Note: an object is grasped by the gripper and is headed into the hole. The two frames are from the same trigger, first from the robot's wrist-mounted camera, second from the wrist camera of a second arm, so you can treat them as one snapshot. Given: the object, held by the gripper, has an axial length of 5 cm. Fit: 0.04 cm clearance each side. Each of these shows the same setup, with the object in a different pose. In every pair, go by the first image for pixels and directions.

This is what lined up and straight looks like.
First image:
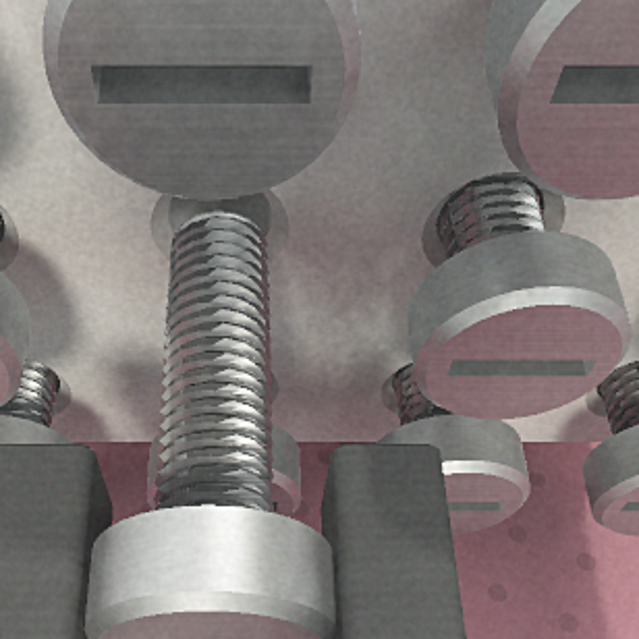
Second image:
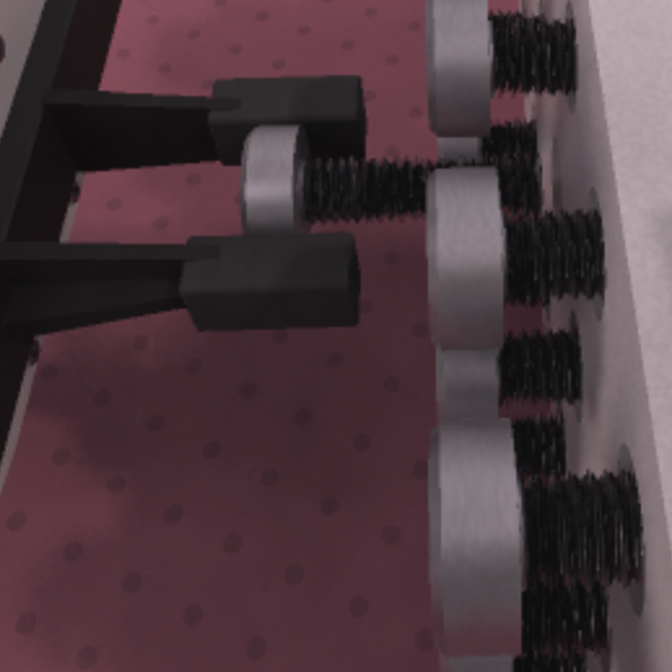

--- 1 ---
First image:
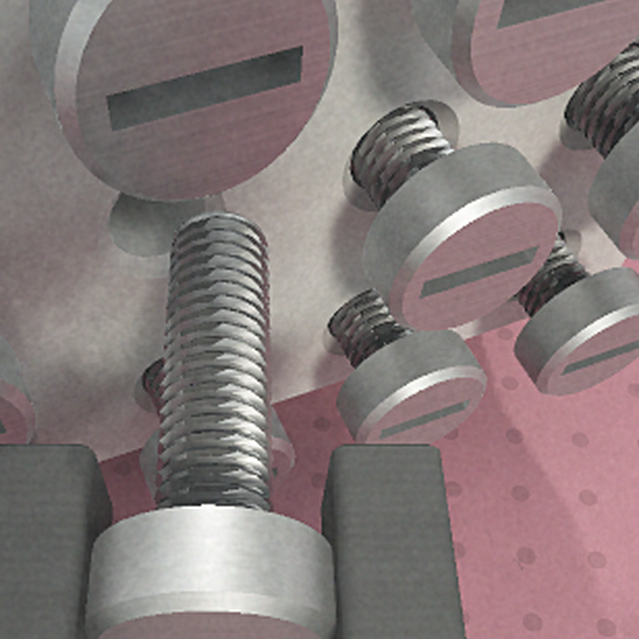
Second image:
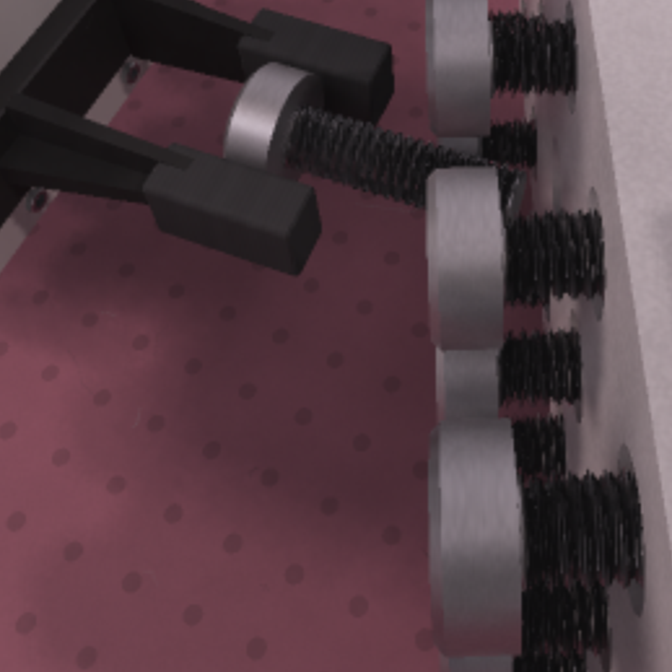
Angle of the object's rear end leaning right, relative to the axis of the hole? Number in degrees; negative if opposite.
-20
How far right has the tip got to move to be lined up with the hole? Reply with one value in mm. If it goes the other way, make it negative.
-5.3
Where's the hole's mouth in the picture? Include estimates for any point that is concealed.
[162, 228]
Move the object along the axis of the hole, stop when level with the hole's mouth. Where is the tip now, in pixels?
[199, 206]
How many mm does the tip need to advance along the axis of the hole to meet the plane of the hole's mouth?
7.2 mm

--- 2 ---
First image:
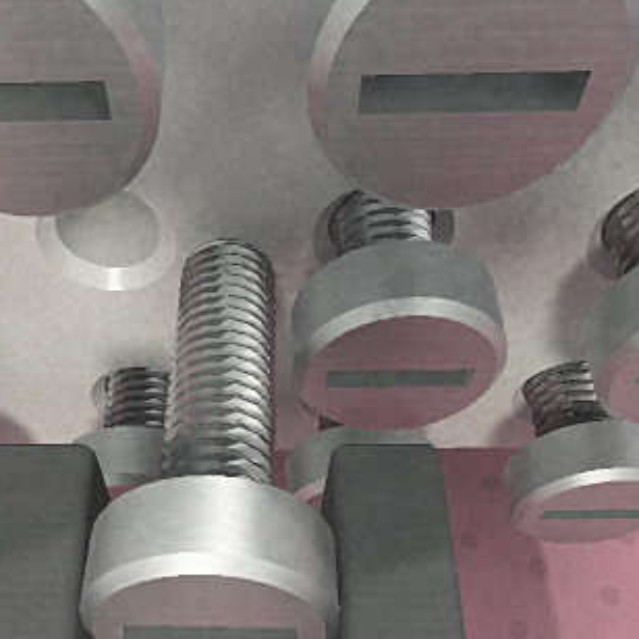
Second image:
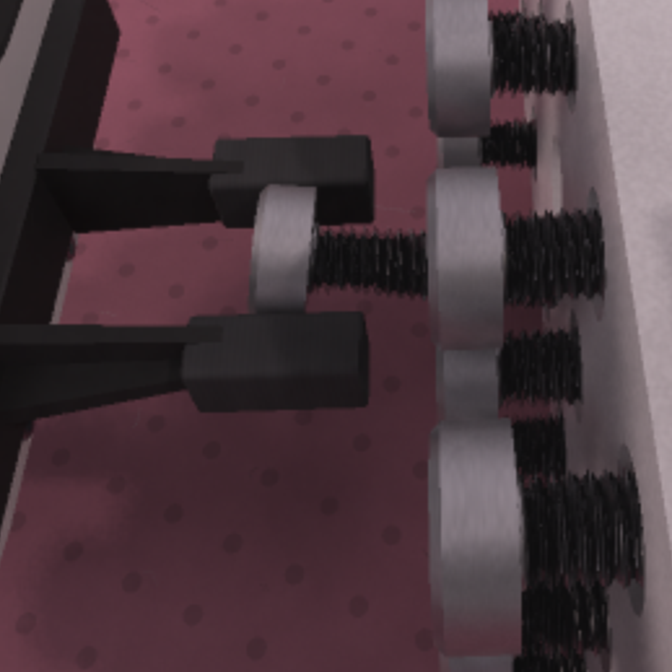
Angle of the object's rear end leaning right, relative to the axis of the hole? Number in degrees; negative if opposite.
-2
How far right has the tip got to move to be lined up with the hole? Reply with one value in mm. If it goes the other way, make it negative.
-15.1
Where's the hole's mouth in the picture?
[106, 241]
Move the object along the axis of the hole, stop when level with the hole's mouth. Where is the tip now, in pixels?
[228, 270]
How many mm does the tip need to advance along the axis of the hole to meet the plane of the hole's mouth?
1.0 mm
